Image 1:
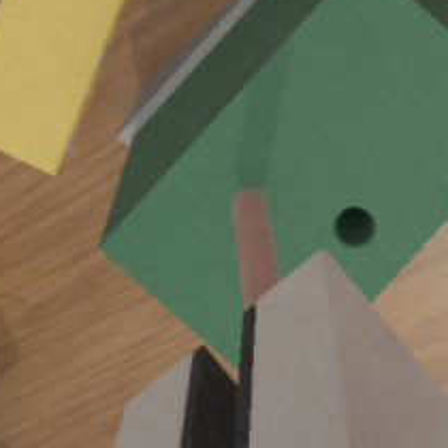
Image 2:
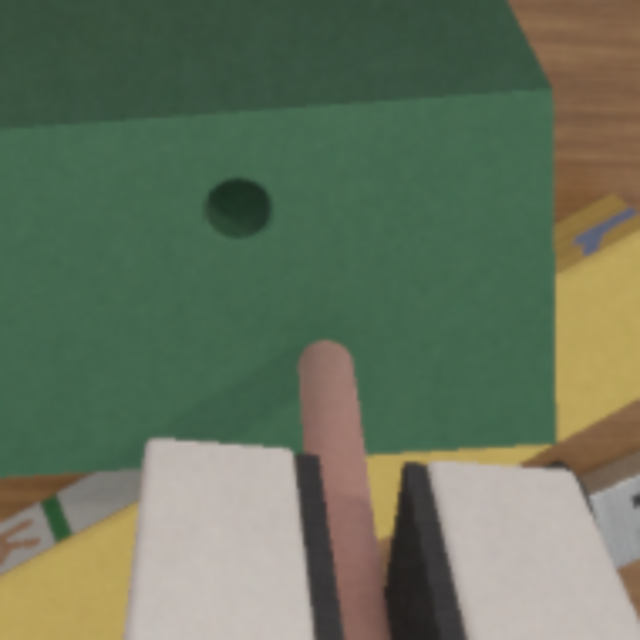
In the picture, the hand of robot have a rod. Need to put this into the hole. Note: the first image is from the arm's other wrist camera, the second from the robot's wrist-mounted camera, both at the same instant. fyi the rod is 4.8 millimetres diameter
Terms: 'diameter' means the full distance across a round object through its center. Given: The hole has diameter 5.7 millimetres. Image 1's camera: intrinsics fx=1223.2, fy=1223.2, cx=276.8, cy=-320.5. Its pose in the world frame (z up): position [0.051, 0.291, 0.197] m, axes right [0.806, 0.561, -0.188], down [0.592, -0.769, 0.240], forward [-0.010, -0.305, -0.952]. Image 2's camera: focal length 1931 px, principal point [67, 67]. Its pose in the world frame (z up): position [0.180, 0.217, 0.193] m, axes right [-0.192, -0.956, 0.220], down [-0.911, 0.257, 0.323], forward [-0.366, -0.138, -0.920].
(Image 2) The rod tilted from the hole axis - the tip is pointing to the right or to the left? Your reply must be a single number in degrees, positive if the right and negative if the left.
+1
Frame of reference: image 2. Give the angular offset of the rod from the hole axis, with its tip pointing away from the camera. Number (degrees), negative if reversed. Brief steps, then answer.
Tip at [325, 366]
30 mm back along its center line: [342, 525]
If it were straight, that would be at [357, 570]
The difference has a component of 44.2 px nearer to the camera
At about 11.56 px/mm, that's 44.2 / 11.56 = 3.8 mm
Its back end leans asin(3.8 / 30) = 7° that way, so its tip points further from the camera
So: +7
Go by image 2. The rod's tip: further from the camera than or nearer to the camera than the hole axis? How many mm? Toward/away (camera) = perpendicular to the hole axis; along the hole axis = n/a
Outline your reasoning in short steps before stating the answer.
Image 2: tip at [325, 366], hole at [238, 210]
Image 1: tip at [248, 204], hole at [354, 227]
Let g be the gap along the axis, d the offset away from image 2's camera, and s the offset to the right in image 2
s ≈ 5.9 mm
In image 2 it looks 14.2 mm out along the axis: 0.43 g + 0.9 d - 0.04 s = 14.2
In image 1 it looks -4.3 mm out along the axis: 0.45 g - 0.63 d + 0.64 s = -4.3
Solving: g = 2.7 mm, d = 14.7 mm
So: further, 14.7 mm
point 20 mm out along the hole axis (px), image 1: [362, 303]
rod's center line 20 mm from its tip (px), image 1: [261, 288]
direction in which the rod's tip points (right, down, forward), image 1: [-0.10, -0.10, 0.99]
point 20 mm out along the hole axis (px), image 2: [247, 321]
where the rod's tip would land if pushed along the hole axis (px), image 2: [323, 351]
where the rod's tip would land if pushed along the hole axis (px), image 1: [249, 195]
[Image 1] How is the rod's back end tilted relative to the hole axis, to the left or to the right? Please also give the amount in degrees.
right, 7 deg
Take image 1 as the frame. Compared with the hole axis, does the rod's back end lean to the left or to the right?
right
